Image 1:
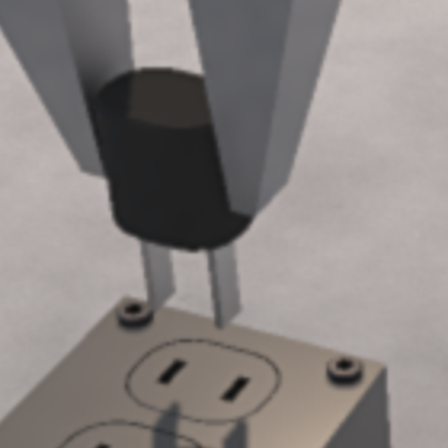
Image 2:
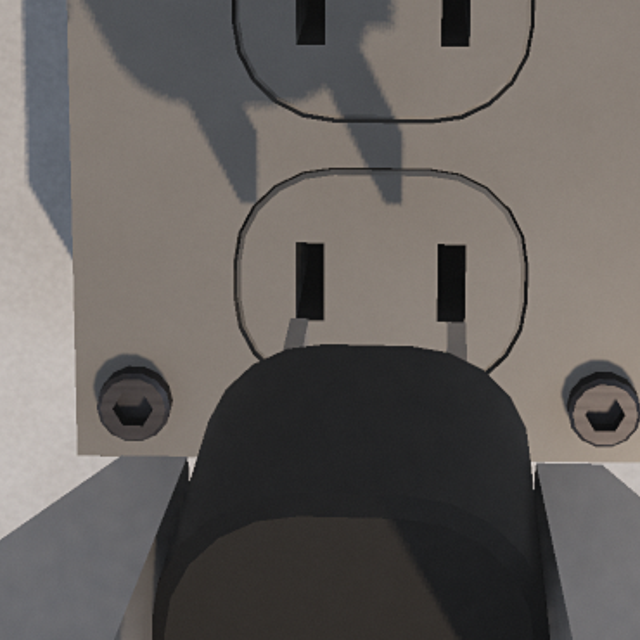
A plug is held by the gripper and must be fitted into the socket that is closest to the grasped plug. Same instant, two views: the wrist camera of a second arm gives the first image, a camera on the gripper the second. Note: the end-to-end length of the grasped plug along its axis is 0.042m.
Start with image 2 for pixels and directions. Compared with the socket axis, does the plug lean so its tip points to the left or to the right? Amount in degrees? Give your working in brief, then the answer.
Tip at x=377, y=355
30 mm back along its center line: x=359, y=543
If it were straight, that would be at x=366, y=538
The difference has a component of 6.3 px to the left
At about 15.65 px/mm, that's 6.3 / 15.65 = 0.4 mm
Its back end leans asin(0.4 / 30) = 1° that way, so its tip points to the right
Answer: right, 1 degree

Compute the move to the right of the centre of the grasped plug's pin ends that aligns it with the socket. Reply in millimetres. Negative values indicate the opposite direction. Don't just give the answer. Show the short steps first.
Tip at x=377, y=355, socket at x=380, y=282
Gap along the axis ≈ 14.6 mm
Pushed straight in, it lands at x=381, y=291
Its miss has a component of 1.5 px to the right
Scale that way ≈ 11.13 px/mm
Offset = 1.5 / 11.13 = 0.1 mm
Answer: -0.1

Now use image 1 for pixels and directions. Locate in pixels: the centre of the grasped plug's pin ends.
x=195, y=311

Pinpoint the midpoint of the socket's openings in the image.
x=203, y=380

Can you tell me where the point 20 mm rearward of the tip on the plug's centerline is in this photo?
x=183, y=214

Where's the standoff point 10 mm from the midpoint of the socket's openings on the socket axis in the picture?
x=196, y=335

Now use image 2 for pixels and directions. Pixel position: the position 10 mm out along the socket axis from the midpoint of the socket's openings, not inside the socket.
x=378, y=324

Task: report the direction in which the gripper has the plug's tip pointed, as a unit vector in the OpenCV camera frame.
[0.01, -0.18, 0.98]

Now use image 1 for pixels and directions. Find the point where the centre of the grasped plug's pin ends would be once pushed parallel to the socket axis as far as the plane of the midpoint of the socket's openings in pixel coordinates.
x=205, y=377

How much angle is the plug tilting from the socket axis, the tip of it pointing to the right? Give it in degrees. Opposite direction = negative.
-1
